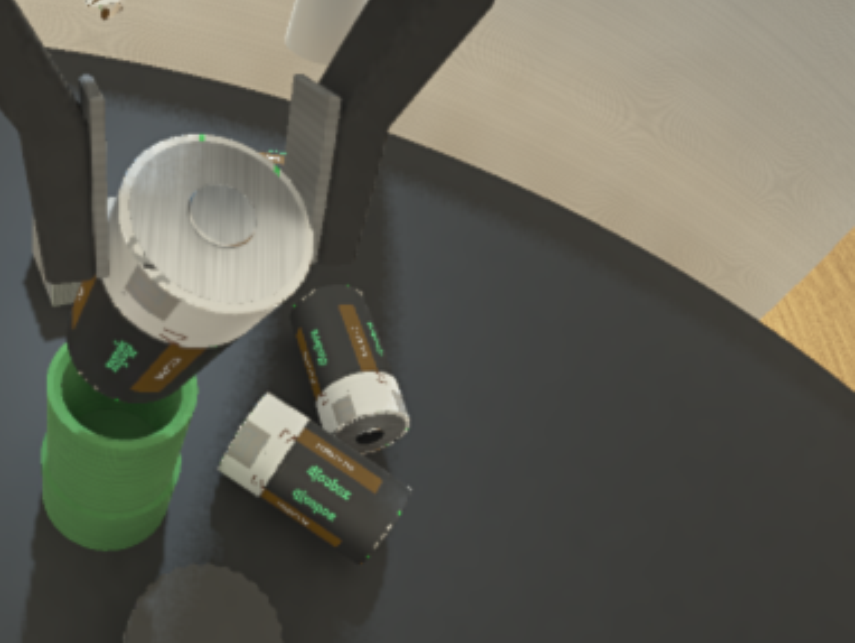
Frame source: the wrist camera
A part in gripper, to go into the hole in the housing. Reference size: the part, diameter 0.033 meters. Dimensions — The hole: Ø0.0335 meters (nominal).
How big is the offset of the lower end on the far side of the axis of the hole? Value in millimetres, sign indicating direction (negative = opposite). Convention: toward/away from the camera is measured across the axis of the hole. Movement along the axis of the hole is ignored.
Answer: -3.3
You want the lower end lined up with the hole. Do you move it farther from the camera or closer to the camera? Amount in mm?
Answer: Farther, 3.3 mm
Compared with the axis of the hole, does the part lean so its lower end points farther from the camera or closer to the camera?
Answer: Farther
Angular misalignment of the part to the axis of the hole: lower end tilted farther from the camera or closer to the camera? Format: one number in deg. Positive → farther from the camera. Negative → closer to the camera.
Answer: 18
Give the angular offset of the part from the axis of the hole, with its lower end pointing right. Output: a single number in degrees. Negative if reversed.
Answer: -10
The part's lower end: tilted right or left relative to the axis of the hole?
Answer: Left
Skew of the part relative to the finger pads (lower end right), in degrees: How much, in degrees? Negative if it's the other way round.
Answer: -7
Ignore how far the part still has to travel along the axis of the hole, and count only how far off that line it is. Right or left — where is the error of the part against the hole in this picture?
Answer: Right
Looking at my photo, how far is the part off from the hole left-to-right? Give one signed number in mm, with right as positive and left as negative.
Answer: +1.0 mm
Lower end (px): (134, 337)
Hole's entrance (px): (122, 383)
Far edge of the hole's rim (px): (130, 336)
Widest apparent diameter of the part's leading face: 137 px
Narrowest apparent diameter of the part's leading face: 125 px
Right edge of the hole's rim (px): (183, 393)
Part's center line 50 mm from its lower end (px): (199, 246)
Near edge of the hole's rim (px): (114, 435)
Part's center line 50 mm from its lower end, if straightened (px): (162, 171)
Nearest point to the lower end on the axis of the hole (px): (131, 326)
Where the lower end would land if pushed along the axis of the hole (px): (124, 393)
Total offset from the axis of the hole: 3.4 mm
